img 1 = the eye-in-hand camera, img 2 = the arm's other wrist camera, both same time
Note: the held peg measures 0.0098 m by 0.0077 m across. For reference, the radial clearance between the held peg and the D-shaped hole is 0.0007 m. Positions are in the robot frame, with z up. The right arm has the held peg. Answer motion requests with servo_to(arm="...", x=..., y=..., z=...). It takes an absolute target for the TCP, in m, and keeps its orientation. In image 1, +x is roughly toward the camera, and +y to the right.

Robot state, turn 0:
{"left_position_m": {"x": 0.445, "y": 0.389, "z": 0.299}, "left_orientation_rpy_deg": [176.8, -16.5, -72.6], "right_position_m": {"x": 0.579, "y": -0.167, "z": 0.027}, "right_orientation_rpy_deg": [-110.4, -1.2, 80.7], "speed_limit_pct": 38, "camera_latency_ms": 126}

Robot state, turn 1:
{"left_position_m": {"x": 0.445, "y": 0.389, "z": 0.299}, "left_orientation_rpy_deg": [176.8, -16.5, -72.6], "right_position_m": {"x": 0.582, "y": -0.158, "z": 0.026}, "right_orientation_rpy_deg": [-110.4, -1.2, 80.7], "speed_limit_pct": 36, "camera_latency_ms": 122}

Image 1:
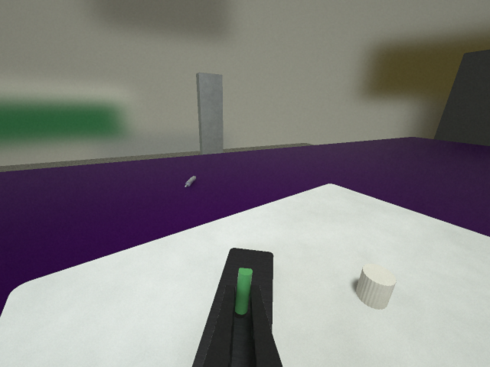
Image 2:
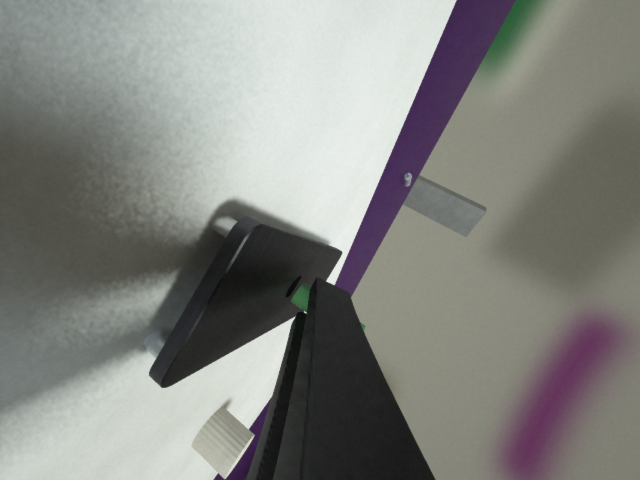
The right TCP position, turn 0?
{"x": 0.579, "y": -0.167, "z": 0.027}
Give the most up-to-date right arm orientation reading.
[-110.4, -1.2, 80.7]
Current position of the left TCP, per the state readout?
{"x": 0.445, "y": 0.389, "z": 0.299}
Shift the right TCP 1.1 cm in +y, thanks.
servo_to(arm="right", x=0.582, y=-0.147, z=0.026)
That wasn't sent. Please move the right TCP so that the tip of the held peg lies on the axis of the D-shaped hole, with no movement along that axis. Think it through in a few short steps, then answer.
Now at {"x": 0.582, "y": -0.158, "z": 0.026}
Move by {"x": 0.000, "y": -0.001, "z": 0.000}
x: 0.582 + 0.000 = 0.582
y: -0.158 - 0.001 = -0.159
z: 0.026 + 0.000 = 0.026
Answer: servo_to(arm="right", x=0.582, y=-0.159, z=0.026)
